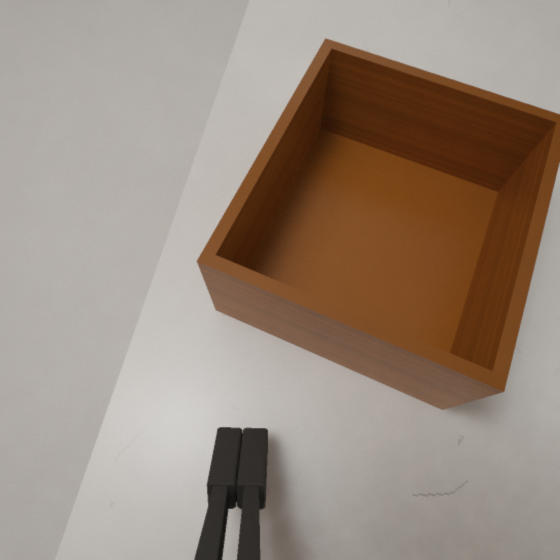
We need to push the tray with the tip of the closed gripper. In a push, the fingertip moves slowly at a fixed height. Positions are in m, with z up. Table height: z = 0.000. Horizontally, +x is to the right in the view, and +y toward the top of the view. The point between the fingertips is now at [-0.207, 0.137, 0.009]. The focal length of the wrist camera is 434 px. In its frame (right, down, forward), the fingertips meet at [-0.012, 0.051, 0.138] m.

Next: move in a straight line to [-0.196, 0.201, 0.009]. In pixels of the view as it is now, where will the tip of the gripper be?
[277, 258]

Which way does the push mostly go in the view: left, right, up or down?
up

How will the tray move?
It slides, and turns clockwise by about 20° (seen from above).

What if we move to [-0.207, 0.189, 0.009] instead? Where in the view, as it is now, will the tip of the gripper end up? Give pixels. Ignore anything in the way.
[247, 287]

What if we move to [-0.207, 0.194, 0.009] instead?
[247, 275]

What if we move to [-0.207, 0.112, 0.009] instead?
[240, 531]
